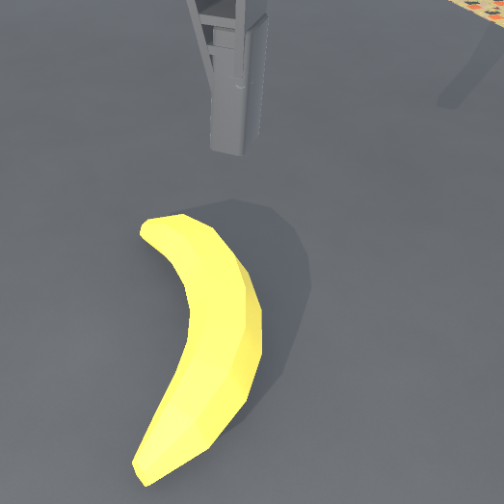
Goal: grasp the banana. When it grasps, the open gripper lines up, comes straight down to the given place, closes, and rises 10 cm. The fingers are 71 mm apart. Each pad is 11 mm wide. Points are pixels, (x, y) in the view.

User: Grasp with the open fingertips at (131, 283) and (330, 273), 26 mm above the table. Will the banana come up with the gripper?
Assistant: No
